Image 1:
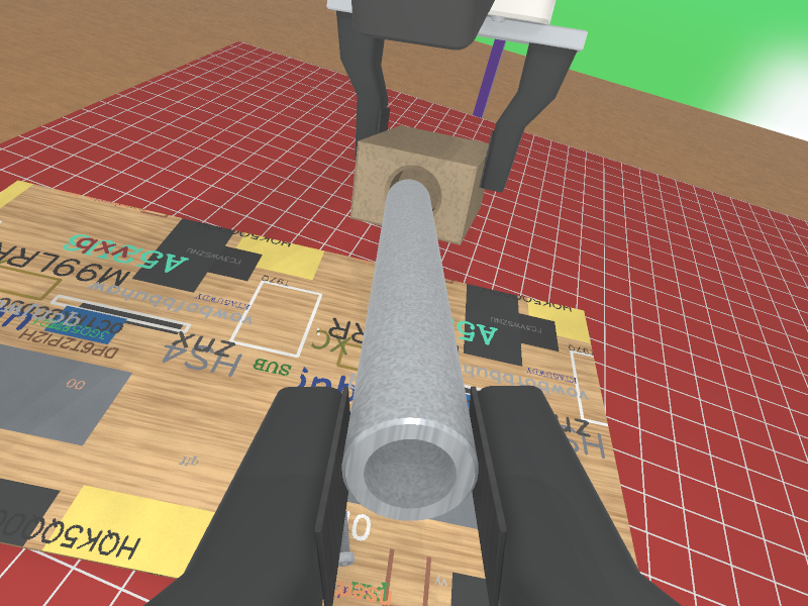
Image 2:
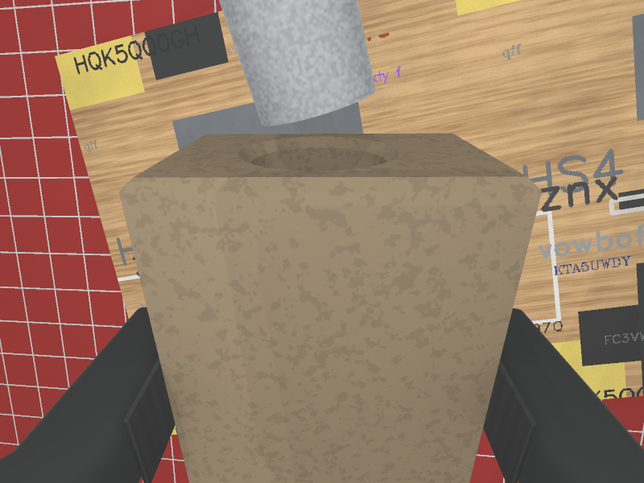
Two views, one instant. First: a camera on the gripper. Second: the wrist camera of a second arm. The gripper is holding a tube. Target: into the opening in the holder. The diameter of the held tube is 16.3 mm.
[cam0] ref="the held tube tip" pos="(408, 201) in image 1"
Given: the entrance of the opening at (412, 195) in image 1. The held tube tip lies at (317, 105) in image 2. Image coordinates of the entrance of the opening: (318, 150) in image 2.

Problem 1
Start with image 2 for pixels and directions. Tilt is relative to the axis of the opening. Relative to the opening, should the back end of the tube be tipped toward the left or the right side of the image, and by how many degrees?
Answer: Toward the right side, 15.3 degrees
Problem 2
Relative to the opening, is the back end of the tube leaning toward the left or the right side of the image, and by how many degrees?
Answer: Toward the left side, 15.3 degrees
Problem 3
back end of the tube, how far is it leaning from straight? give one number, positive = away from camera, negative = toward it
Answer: -2.4°
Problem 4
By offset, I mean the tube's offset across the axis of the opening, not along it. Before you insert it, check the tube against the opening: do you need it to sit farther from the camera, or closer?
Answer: Closer
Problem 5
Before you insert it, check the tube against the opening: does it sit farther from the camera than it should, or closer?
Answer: Farther
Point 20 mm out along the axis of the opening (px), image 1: (397, 208)
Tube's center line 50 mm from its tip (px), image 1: (408, 245)
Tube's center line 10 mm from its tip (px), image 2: (295, 26)
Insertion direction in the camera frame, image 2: [0.01, 0.90, 0.43]
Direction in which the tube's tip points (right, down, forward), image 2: [0.27, 0.85, 0.45]
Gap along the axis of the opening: 0.0060 m
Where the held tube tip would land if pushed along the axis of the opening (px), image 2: (318, 149)
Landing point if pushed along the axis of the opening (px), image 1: (412, 197)
